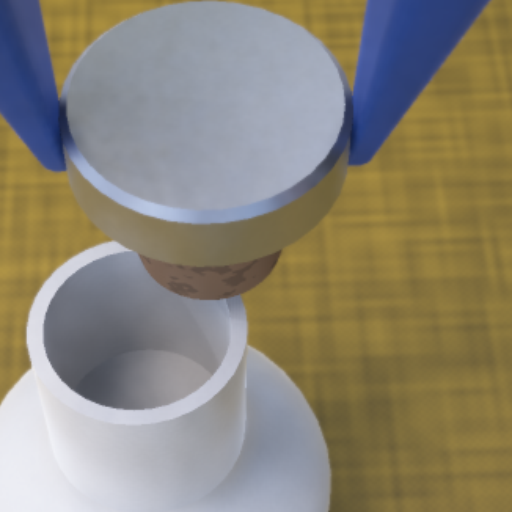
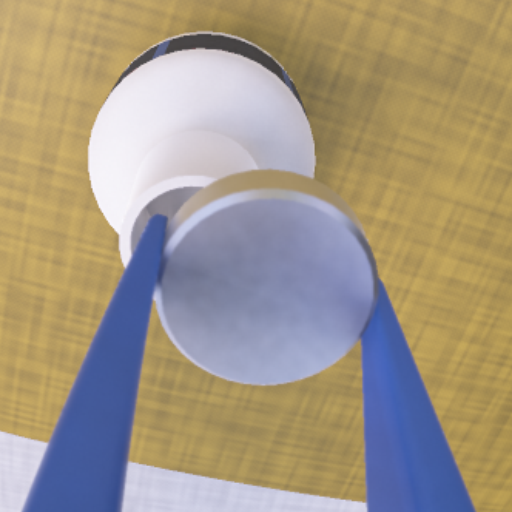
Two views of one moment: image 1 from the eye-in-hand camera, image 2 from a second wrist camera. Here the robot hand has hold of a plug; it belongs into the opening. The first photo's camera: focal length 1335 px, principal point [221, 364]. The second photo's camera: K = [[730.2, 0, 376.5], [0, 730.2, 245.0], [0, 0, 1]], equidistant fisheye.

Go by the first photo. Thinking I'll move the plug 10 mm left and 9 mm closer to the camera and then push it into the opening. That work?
Yes. It's already straight, so go ahead.
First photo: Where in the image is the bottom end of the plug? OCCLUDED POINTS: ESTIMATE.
[209, 240]
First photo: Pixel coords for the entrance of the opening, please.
[137, 327]
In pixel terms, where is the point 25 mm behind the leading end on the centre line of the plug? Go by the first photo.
[205, 103]
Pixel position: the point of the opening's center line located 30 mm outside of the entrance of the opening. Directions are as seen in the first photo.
[120, 175]
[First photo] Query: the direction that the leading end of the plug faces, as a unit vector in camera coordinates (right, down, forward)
[0.01, 0.52, 0.85]
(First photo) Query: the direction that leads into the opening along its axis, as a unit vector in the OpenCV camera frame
[0.00, 0.51, 0.86]
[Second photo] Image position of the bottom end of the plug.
[260, 223]
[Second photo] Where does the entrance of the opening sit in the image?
[193, 246]
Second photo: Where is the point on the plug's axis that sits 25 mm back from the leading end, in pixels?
[267, 295]
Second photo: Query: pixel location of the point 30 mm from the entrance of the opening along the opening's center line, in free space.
[187, 339]
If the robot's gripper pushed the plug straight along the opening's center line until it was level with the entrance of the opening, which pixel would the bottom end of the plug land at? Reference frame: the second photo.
[259, 212]
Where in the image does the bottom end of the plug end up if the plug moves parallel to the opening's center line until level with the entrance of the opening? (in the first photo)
[210, 261]
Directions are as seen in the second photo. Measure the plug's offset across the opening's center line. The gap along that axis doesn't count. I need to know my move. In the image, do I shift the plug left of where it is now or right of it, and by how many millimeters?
Left of it, 12 mm
